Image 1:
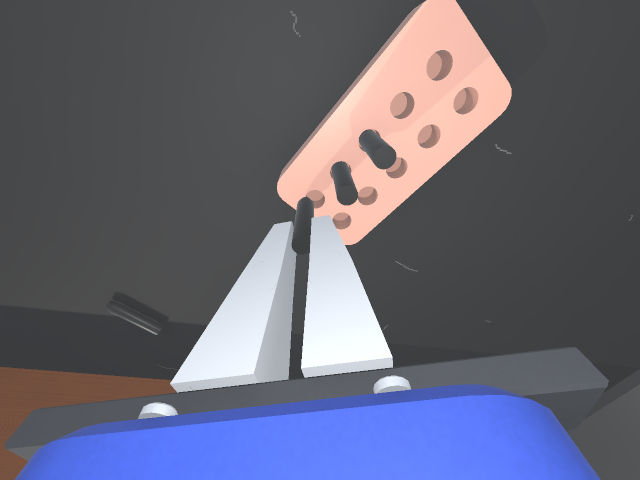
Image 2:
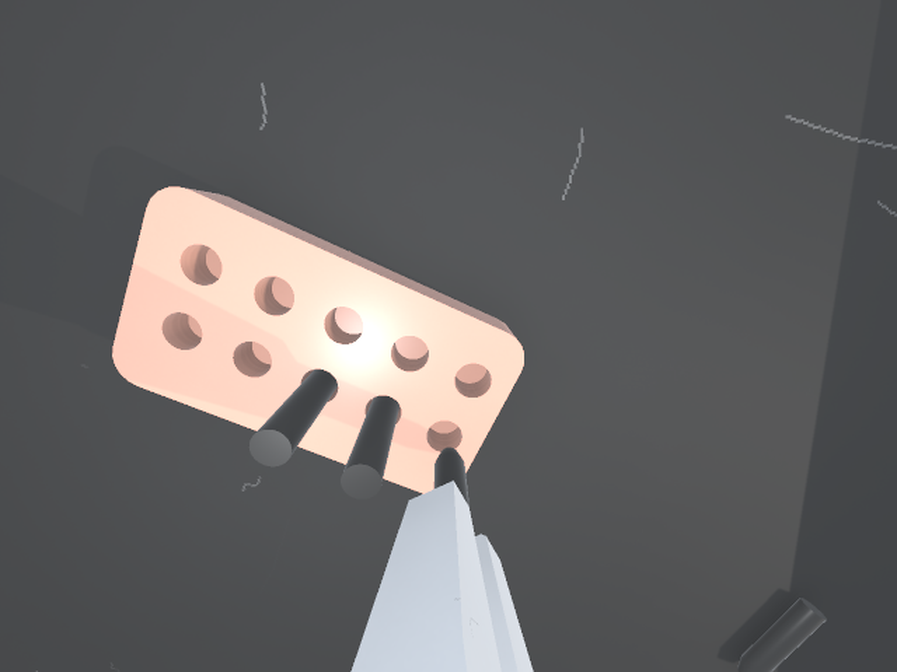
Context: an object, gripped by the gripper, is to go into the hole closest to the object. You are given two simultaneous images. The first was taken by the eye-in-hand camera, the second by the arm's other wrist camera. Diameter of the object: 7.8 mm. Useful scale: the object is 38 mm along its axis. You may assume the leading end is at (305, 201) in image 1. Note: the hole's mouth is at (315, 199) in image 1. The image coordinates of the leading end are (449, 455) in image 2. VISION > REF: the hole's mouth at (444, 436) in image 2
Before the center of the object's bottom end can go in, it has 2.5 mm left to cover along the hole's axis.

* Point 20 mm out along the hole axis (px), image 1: (315, 218)
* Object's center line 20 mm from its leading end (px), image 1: (304, 221)
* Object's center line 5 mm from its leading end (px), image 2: (449, 466)
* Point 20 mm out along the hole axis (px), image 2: (445, 485)
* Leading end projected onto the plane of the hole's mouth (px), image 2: (448, 450)
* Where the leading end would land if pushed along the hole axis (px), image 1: (305, 199)
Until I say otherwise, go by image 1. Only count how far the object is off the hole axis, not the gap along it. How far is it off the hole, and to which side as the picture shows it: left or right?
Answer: 4 mm to the left
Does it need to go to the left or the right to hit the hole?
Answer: right
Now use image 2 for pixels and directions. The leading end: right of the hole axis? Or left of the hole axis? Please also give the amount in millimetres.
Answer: Right, 1 mm
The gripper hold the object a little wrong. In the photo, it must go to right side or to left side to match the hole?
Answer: Left side
